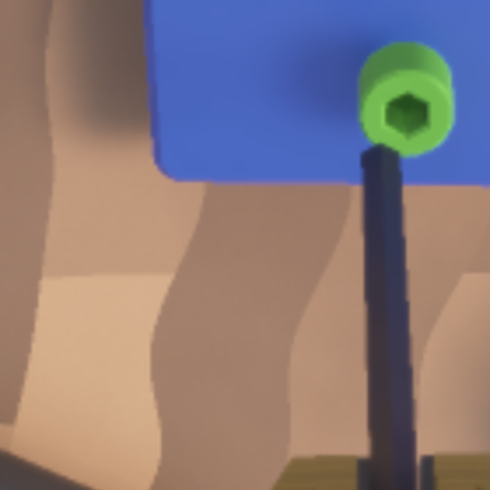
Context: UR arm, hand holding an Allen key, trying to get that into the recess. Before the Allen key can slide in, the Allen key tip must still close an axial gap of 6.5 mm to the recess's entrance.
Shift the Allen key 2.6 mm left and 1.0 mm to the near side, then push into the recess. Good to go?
No. That move goes the wrong way. Shift the Allen key 2.6 mm right and 1.0 mm to the near side. Then slide it straight in.
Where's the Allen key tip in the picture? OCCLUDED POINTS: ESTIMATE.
[380, 161]
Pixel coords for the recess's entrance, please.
[406, 115]
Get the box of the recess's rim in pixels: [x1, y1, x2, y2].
[385, 95, 427, 136]
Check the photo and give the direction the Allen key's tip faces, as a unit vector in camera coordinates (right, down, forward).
[-0.02, -0.69, 0.72]
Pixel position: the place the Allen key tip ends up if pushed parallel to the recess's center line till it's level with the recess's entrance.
[380, 126]
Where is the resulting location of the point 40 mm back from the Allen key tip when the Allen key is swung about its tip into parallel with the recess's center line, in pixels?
[386, 418]
